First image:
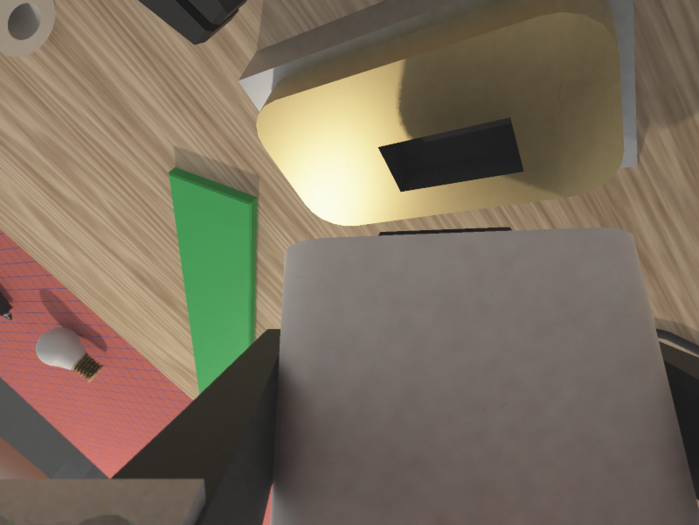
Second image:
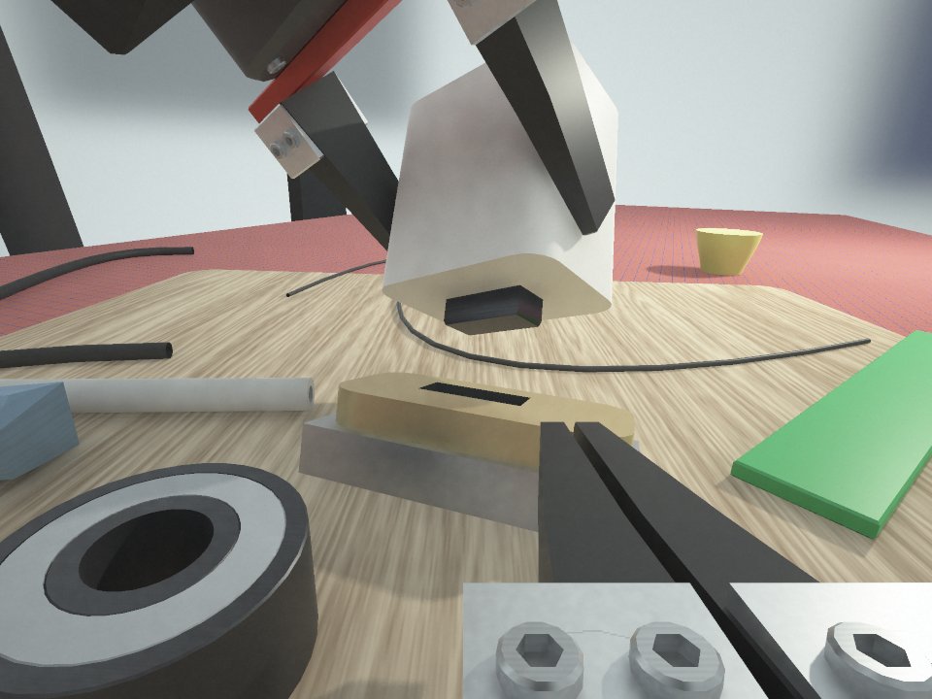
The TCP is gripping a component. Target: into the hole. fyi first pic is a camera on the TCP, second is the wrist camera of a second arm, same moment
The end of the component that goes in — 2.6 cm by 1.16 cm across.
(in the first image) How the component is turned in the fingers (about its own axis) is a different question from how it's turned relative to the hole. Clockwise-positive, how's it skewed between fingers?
-5°
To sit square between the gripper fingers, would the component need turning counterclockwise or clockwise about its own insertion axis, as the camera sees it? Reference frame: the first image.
Clockwise
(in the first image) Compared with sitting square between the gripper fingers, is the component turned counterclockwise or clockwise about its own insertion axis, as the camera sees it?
Counterclockwise
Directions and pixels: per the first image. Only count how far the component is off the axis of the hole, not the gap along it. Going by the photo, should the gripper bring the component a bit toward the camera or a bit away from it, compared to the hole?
A bit toward the camera, 5 mm.
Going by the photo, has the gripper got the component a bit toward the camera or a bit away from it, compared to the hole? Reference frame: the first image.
A bit away from the camera, 5 mm.
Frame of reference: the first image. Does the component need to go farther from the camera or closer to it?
Closer to the camera, by 5 mm.
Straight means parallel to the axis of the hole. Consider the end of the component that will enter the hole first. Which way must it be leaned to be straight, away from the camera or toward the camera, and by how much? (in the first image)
Away from the camera, 15°
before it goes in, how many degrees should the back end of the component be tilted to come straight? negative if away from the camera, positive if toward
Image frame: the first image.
+15°
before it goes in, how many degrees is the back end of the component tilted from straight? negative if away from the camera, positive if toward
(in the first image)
-15°
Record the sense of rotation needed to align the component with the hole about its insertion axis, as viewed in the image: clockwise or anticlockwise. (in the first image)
anticlockwise
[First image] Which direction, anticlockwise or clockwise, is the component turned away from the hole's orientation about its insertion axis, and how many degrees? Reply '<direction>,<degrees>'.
clockwise,23
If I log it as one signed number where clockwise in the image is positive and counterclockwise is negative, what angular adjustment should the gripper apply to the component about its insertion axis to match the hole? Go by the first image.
-23°
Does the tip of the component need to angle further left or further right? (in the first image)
Further right
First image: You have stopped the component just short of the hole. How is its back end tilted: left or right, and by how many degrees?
Right, 13°
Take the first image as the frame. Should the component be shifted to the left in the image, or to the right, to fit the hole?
It should be shifted to the left.
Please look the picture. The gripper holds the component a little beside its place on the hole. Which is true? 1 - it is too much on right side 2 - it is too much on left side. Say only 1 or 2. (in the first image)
1
